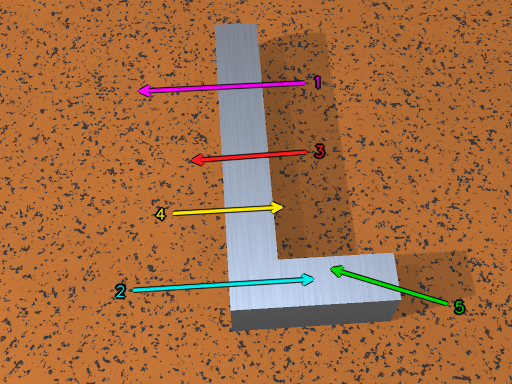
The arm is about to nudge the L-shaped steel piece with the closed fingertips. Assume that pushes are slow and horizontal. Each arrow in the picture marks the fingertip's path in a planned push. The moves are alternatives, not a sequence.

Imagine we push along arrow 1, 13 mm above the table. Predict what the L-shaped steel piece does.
It slides, and turns counterclockwise by about 35° (seen from above).

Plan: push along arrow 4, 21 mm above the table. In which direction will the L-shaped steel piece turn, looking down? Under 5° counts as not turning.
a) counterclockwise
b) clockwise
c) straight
a

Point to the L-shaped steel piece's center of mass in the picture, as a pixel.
[265, 195]

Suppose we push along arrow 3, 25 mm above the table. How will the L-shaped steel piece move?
It slides, and turns counterclockwise by about 25° (seen from above).

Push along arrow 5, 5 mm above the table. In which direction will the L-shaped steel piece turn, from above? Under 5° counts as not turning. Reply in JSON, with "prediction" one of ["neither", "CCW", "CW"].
{"prediction": "CW"}
